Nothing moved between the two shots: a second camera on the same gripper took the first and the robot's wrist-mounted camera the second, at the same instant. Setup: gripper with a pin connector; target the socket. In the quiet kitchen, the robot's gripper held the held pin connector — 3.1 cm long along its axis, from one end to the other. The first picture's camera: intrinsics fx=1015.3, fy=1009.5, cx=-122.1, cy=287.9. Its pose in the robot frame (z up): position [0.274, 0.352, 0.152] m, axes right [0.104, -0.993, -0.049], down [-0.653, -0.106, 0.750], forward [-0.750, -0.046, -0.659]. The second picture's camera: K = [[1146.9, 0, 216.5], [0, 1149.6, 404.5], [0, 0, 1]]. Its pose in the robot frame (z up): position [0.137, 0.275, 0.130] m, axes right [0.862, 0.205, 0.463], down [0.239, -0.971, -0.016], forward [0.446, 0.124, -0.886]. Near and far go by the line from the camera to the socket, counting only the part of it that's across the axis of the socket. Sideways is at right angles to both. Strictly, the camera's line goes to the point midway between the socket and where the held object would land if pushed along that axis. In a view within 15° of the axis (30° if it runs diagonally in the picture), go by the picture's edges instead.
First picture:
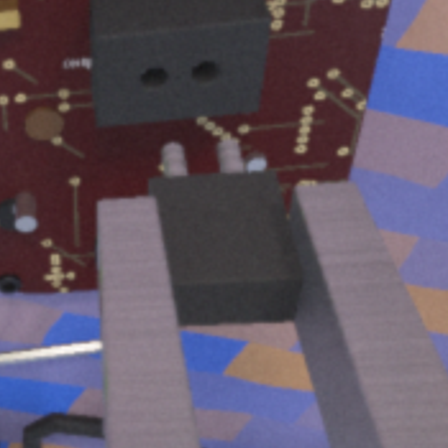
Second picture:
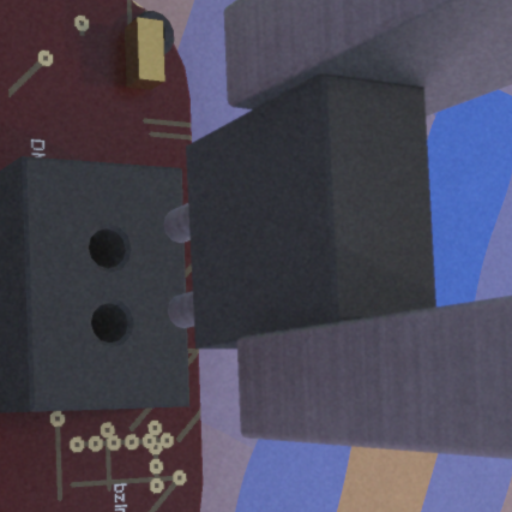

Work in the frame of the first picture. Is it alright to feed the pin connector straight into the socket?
Yes. It's lined up and straight, so slide it straight in.

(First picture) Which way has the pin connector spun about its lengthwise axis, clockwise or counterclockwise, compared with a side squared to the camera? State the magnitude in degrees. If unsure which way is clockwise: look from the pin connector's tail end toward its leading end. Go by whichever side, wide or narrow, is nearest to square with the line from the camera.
Clockwise, 12 degrees

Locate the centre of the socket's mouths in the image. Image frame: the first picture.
(179, 76)

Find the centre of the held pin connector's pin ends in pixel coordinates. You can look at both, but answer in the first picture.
(199, 149)

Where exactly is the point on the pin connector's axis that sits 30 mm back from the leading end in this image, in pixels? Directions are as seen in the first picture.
(228, 297)

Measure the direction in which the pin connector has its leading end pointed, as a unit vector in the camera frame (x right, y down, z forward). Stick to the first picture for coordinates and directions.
[0.09, -0.74, 0.67]

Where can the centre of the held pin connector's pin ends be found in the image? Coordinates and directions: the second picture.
(180, 268)

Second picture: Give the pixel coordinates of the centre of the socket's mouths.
(110, 285)

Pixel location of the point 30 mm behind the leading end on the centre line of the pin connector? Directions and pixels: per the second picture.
(372, 203)

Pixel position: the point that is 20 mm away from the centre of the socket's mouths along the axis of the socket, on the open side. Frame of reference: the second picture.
(192, 261)

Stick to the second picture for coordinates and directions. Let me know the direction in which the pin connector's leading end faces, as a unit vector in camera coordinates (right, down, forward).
[-0.48, 0.05, 0.88]

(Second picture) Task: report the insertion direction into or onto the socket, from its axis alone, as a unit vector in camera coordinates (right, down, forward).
[-0.46, 0.02, 0.89]

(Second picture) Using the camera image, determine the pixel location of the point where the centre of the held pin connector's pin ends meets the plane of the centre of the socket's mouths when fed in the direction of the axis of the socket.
(108, 288)

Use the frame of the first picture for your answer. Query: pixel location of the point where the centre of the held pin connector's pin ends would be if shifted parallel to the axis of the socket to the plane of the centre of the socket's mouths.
(182, 77)
